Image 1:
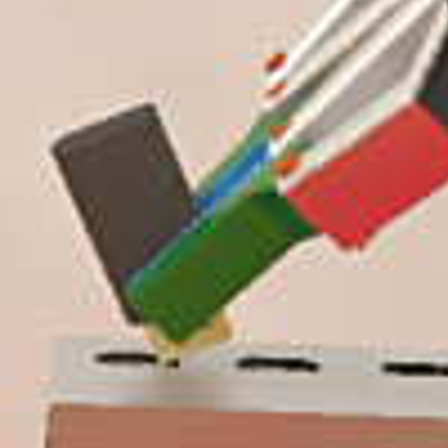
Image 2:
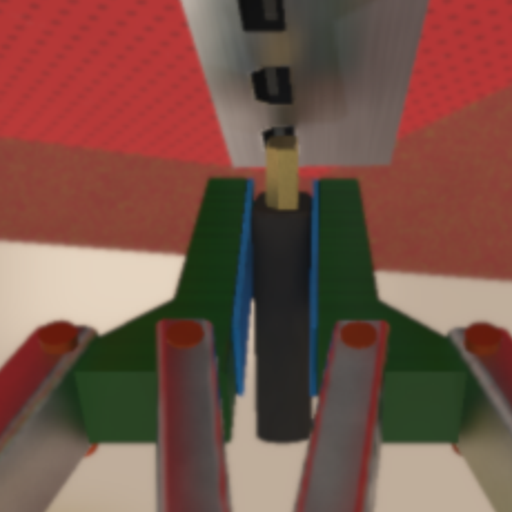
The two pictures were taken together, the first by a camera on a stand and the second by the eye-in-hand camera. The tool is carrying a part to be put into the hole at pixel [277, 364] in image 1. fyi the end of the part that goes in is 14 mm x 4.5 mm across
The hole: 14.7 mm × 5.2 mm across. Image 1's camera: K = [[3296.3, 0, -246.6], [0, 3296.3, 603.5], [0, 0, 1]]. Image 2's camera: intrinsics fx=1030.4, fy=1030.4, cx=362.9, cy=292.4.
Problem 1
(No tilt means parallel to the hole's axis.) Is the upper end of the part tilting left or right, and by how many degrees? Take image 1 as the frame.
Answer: Left, 24.8 degrees
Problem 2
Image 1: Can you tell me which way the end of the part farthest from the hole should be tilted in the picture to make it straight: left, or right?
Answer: Right
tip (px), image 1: [197, 346]
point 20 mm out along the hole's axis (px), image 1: [286, 261]
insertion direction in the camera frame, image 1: [0.01, 0.86, 0.50]
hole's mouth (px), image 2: [272, 86]
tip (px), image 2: [282, 141]
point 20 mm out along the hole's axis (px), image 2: [274, 231]
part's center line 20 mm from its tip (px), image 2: [283, 271]
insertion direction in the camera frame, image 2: [-0.03, -0.99, 0.15]
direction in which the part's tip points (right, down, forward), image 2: [0.01, -0.96, -0.28]
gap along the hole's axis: 3.3 mm
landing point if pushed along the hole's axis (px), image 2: [282, 119]
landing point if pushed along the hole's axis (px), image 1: [196, 363]
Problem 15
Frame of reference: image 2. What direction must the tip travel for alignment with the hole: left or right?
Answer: left
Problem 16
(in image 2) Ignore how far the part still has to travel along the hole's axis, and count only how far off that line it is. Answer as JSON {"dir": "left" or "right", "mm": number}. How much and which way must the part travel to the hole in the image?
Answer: {"dir": "left", "mm": 1.3}
